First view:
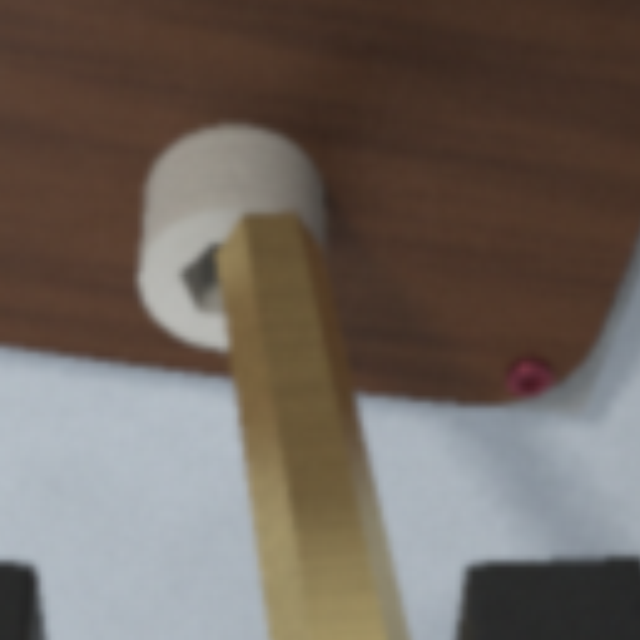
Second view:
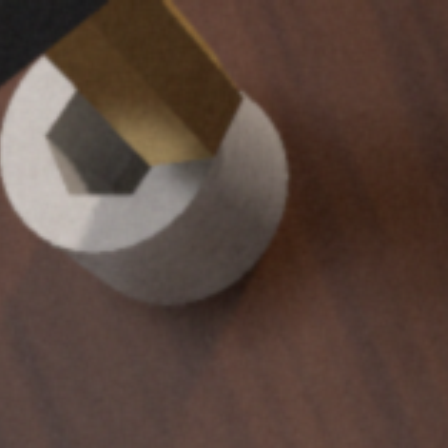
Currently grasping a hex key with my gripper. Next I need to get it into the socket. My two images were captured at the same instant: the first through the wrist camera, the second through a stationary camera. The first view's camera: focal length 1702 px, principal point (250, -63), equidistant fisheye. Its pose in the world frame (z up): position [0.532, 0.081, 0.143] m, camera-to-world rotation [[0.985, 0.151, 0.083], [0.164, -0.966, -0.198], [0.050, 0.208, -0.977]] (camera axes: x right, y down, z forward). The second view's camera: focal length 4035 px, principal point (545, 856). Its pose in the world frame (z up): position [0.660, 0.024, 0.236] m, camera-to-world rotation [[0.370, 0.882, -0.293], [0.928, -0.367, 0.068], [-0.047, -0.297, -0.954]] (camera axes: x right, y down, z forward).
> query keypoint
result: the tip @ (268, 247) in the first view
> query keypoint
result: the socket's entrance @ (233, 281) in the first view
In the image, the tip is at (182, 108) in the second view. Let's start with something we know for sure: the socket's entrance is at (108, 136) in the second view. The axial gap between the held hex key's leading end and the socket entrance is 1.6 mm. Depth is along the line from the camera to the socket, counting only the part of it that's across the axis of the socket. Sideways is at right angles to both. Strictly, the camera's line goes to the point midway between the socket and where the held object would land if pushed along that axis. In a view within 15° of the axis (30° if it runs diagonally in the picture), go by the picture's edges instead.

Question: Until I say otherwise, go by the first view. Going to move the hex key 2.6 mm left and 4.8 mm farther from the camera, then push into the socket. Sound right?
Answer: No. Tilt the hex key's tail end 5° left and 5° farther from the camera, pivoting on its tip. Twist it 10° clockwise, as seen from its tail end. Then make that move, and push it straight in.
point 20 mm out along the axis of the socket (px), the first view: (230, 478)
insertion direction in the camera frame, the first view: [0.00, -0.49, 0.87]
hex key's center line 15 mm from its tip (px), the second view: (100, 18)
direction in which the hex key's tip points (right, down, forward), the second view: [0.21, 0.15, 0.97]
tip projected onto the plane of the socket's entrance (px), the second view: (193, 118)
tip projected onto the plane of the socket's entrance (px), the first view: (268, 232)
